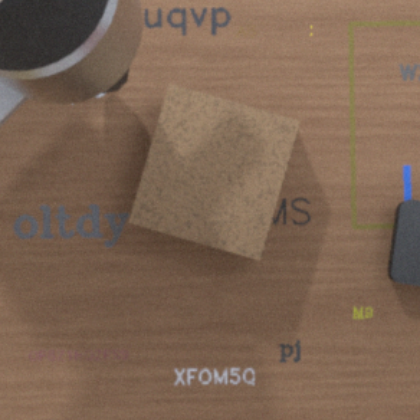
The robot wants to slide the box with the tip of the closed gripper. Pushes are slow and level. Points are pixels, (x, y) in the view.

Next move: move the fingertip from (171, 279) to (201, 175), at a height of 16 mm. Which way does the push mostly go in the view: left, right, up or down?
up

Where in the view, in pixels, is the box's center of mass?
(217, 175)

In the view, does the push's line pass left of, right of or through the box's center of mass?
Left of it

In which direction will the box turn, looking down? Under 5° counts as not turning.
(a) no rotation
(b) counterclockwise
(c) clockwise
c
